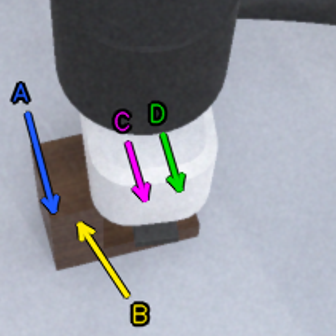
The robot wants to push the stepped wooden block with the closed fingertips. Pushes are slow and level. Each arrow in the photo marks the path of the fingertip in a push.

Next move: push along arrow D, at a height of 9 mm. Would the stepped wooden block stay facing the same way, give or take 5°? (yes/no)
no
